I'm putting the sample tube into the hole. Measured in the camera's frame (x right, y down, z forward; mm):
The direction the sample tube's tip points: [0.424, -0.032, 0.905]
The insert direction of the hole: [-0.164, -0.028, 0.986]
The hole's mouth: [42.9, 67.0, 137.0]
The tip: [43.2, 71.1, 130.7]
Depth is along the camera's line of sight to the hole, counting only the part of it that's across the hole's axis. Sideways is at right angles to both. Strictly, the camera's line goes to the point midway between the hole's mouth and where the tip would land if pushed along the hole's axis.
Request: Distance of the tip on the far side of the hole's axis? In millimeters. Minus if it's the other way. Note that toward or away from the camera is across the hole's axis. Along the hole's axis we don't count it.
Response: 2.5
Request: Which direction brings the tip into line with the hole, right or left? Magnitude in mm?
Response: right, 3.1 mm
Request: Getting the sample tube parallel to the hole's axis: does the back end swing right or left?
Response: right
